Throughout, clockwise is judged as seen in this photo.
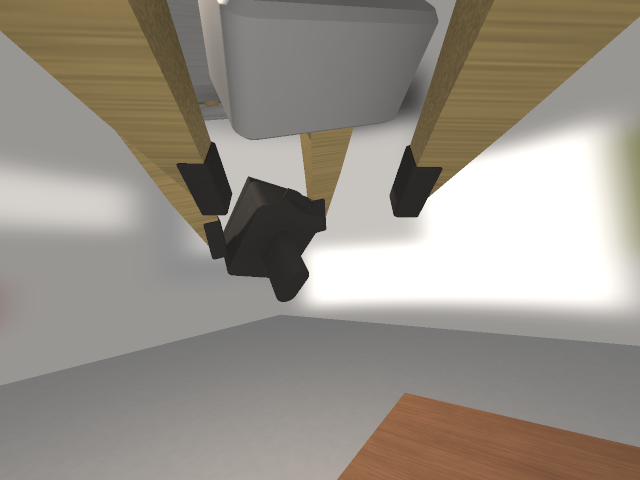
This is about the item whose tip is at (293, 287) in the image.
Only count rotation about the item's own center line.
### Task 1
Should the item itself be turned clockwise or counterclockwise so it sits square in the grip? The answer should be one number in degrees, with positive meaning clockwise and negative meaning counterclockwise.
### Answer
-27
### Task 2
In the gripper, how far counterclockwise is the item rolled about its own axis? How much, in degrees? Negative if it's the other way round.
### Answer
-27
